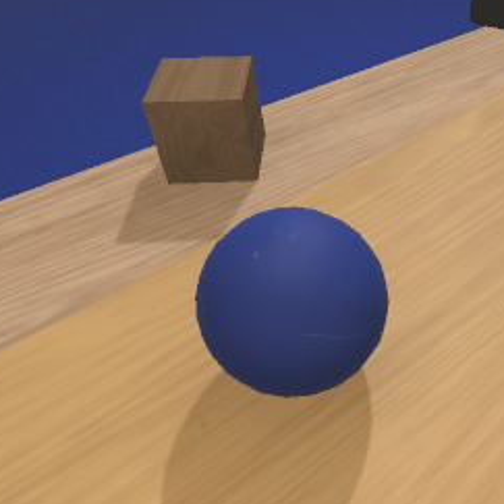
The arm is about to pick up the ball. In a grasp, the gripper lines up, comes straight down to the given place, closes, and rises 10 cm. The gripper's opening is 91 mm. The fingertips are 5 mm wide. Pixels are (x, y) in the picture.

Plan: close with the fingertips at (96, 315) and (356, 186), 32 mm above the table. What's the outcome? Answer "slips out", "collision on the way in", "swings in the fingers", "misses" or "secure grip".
slips out
